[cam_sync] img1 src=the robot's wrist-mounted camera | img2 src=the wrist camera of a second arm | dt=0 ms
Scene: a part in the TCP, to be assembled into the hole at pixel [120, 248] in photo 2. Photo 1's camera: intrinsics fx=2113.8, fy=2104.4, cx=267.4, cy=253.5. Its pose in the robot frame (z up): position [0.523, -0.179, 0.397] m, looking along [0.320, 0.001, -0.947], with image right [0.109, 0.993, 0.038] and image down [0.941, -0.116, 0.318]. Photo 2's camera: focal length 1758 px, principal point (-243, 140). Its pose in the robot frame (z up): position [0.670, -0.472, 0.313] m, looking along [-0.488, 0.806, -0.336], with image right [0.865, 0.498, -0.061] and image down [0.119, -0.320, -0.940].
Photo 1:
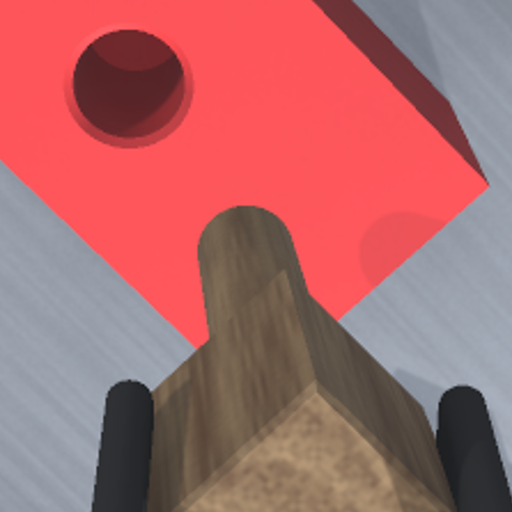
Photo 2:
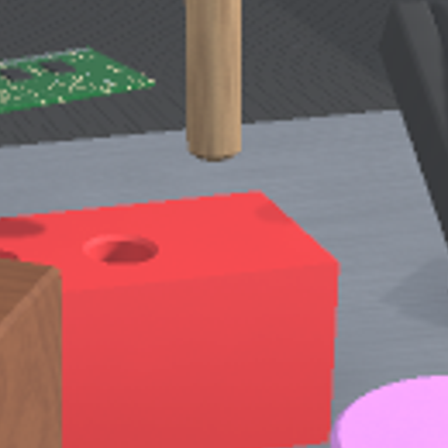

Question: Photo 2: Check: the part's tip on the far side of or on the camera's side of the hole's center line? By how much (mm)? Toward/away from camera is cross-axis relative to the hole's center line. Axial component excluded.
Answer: Far side, 5.6 mm
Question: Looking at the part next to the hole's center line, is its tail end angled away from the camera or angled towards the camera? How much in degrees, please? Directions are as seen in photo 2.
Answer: Away, 3°
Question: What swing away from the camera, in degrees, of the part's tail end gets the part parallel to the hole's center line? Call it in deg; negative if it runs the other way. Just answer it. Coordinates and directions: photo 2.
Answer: -3
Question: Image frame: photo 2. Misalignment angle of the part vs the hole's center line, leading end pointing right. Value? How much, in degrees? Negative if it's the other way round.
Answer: +2
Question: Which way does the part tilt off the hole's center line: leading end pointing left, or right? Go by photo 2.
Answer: Right
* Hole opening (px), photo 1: (128, 86)
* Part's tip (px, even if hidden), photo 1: (244, 248)
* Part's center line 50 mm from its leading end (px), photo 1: (284, 425)
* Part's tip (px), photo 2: (214, 155)
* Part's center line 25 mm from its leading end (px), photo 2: (213, 18)
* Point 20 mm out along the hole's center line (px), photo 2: (121, 144)
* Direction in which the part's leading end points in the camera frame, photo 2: [0.08, 0.96, 0.28]
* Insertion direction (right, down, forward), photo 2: [0.06, 0.94, 0.34]
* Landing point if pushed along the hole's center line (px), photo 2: (212, 239)
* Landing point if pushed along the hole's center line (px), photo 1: (240, 200)
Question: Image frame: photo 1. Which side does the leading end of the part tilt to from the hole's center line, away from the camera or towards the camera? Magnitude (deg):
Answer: Away, 3°
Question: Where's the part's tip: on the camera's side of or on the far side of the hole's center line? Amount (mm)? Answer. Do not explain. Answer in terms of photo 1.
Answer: Far side, 12.3 mm
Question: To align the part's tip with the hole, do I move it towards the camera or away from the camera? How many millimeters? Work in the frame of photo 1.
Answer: Towards, 12.3 mm
